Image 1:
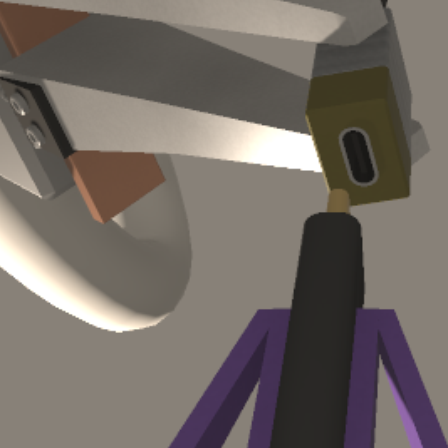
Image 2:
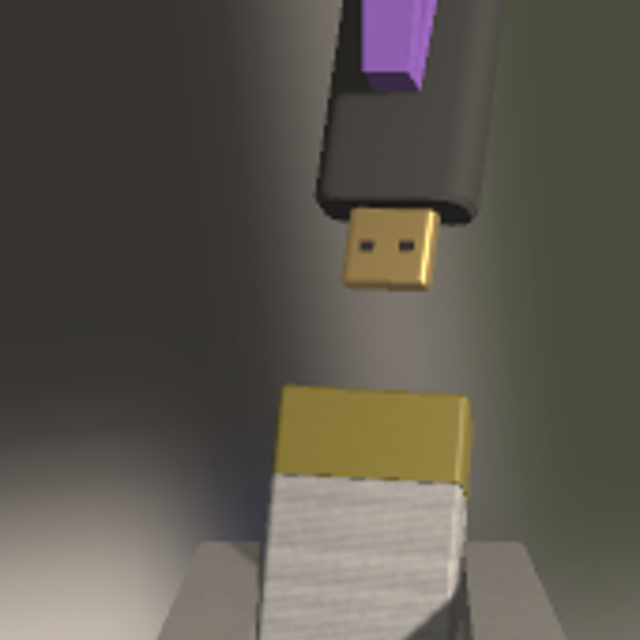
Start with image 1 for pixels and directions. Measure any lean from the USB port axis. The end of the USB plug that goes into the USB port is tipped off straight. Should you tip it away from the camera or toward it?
away
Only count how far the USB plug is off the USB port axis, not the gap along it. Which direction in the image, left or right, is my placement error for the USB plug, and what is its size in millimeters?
Left, 1.7 mm
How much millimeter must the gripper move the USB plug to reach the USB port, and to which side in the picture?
1.7 mm to the right
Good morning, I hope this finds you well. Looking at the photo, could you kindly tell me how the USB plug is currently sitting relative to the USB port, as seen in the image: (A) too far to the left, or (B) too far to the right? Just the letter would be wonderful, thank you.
A
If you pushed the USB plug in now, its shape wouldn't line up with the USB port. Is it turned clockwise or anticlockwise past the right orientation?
It's turned clockwise past it.
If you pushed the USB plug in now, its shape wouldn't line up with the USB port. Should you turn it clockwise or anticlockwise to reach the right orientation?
Turn it anticlockwise.
